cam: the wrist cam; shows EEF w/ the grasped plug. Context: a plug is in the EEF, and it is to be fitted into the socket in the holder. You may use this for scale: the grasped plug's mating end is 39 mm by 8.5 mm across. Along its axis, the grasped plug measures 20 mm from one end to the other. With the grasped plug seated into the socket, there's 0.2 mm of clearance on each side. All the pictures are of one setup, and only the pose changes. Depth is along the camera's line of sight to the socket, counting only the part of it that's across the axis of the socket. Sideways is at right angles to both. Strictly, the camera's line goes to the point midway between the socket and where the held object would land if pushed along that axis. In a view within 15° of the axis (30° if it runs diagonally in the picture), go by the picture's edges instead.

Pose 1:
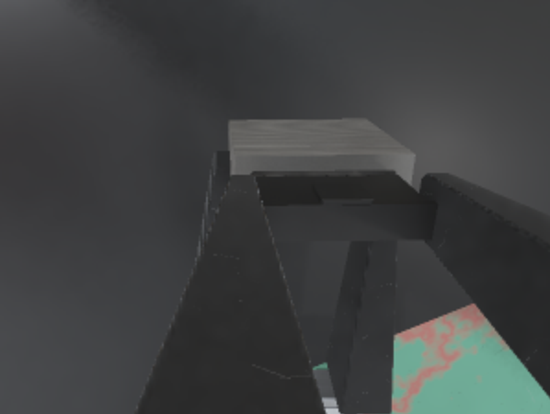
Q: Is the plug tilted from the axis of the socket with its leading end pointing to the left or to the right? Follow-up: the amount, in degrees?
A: 0°
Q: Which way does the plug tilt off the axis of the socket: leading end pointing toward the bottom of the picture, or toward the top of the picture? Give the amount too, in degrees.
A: 0°
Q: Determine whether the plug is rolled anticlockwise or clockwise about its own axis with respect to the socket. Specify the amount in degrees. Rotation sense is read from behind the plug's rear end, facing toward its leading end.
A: 0°
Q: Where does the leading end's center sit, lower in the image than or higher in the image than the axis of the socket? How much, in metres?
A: 0.0000 m
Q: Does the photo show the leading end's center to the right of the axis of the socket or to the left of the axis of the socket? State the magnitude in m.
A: 0.0000 m
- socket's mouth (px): (322, 186)
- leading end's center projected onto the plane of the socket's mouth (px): (322, 186)
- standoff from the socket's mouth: 0.0031 m

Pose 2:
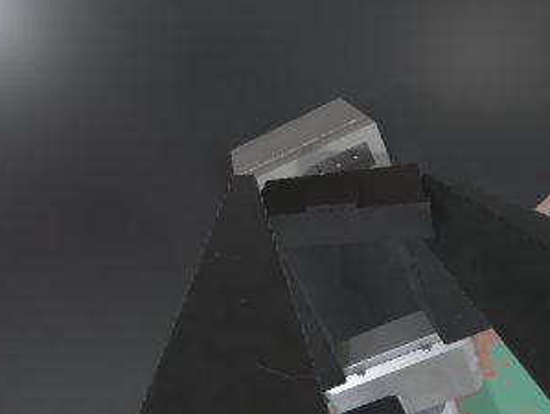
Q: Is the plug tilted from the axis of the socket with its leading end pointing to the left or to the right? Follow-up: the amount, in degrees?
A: right, 16°
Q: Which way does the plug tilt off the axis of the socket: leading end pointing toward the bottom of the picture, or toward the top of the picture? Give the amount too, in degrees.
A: up, 8°
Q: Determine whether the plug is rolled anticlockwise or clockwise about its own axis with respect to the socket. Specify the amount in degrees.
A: clockwise, 13°
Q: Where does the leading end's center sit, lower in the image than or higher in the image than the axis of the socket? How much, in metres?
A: higher, 0.0079 m
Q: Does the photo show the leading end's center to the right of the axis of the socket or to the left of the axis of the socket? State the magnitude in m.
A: right, 0.0005 m
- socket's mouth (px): (314, 179)
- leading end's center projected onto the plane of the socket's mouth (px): (317, 155)
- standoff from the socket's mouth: 0.0274 m

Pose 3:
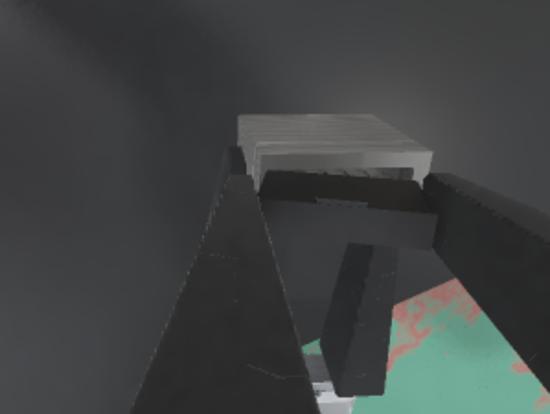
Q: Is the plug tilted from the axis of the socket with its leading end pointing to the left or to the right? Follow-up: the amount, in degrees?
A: right, 19°
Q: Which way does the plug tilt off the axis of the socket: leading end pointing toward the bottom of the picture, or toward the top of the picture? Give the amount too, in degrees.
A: 0°
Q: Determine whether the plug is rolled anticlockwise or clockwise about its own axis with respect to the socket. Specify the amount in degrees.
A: anticlockwise, 1°
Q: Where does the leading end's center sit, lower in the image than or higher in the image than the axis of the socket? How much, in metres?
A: higher, 0.0009 m
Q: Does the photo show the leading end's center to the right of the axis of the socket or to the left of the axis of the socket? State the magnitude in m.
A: left, 0.0039 m
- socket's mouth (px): (344, 183)
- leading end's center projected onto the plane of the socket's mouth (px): (331, 180)
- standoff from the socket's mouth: 0.0063 m

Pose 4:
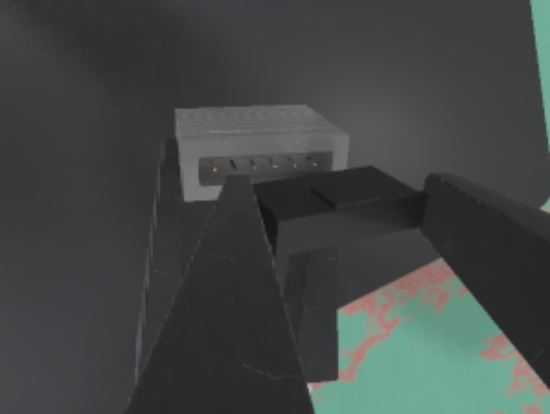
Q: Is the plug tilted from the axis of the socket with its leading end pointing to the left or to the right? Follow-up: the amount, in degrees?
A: left, 13°
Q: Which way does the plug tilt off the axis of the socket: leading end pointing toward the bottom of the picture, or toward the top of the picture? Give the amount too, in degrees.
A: up, 2°
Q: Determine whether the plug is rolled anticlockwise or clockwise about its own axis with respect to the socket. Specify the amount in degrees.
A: 0°
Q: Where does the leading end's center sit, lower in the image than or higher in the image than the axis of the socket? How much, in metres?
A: lower, 0.0010 m
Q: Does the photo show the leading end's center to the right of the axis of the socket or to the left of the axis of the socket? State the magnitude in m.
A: right, 0.0084 m
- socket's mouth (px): (266, 168)
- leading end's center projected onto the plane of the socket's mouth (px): (294, 170)
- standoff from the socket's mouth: 0.0141 m

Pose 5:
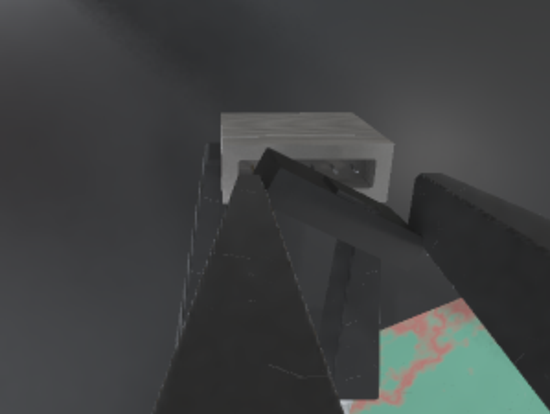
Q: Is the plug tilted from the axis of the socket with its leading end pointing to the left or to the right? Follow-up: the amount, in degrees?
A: left, 3°
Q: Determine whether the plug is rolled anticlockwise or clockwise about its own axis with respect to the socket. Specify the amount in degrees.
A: clockwise, 28°
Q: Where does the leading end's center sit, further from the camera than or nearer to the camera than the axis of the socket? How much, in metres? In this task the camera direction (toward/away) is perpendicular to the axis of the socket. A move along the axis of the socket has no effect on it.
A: further, 0.0021 m
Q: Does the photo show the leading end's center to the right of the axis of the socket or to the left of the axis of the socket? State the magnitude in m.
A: right, 0.0014 m
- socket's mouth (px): (306, 174)
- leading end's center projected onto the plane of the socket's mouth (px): (314, 177)
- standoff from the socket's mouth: 0.0110 m

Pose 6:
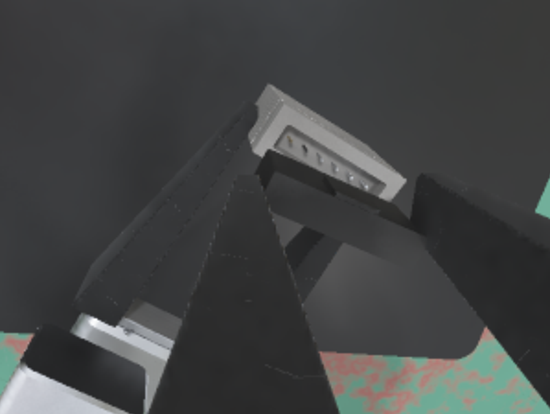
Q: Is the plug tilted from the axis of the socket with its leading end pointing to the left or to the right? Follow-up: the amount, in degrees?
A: 0°
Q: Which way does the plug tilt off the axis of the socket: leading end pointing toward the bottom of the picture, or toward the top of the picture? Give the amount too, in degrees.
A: 0°
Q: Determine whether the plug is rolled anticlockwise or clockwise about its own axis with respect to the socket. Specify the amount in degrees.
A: anticlockwise, 7°
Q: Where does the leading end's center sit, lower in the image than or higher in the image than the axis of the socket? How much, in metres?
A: higher, 0.0021 m
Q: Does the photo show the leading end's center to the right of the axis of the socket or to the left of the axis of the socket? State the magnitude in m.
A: left, 0.0079 m
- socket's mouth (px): (330, 166)
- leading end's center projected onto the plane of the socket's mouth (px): (306, 160)
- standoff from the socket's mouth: 0.0270 m

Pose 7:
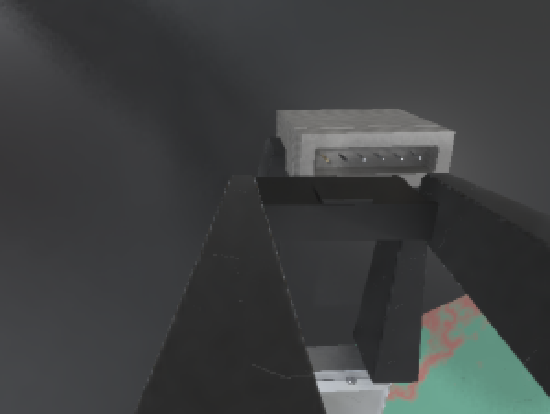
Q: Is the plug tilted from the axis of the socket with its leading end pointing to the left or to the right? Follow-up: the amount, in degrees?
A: right, 2°
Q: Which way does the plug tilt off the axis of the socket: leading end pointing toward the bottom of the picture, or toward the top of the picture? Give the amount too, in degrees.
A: up, 2°
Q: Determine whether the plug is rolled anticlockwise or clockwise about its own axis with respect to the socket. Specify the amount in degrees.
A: 0°
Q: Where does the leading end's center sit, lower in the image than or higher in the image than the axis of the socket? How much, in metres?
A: lower, 0.0012 m
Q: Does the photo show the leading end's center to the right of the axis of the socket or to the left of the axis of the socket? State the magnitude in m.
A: left, 0.0225 m
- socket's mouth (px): (375, 160)
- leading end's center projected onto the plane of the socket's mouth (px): (304, 165)
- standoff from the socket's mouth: 0.0239 m

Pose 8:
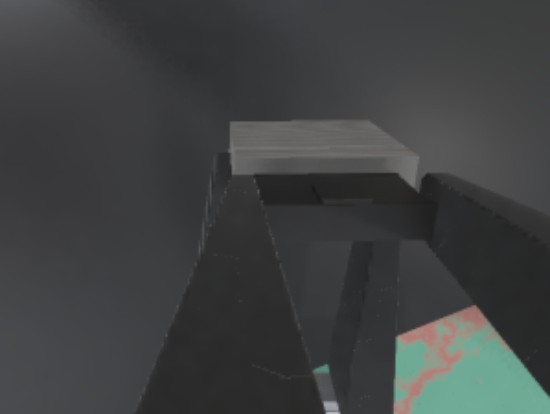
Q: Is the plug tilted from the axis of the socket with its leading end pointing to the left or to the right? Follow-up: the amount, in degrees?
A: 0°
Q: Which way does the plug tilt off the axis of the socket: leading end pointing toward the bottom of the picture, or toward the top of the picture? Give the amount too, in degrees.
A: 0°
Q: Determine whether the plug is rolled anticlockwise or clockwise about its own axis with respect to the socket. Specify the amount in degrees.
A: 0°
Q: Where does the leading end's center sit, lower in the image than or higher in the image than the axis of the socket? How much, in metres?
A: 0.0000 m
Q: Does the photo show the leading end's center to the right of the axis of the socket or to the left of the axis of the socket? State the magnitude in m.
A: 0.0000 m
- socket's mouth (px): (324, 188)
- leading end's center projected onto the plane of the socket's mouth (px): (324, 188)
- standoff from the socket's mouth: 0.0011 m
